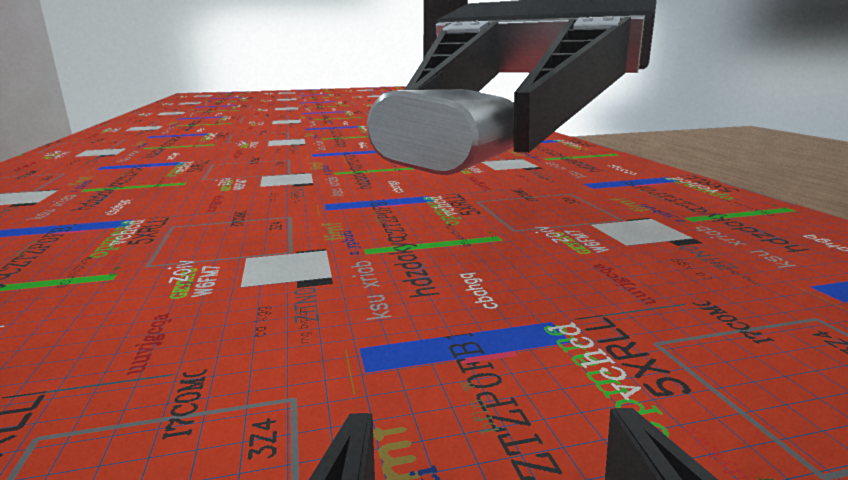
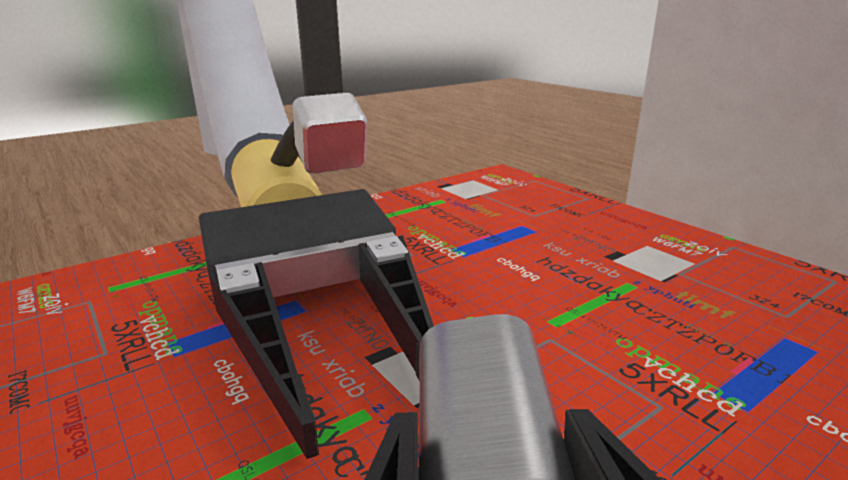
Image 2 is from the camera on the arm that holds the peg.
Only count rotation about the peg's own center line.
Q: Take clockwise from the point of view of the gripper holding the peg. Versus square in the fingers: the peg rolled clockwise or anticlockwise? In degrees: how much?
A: 9° anticlockwise
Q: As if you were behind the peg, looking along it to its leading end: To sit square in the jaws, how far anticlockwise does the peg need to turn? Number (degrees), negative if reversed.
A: -9
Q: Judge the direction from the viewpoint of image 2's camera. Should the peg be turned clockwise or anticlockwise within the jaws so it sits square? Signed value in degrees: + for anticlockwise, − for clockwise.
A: -9
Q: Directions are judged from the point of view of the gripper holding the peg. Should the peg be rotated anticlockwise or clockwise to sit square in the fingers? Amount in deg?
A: 9° clockwise
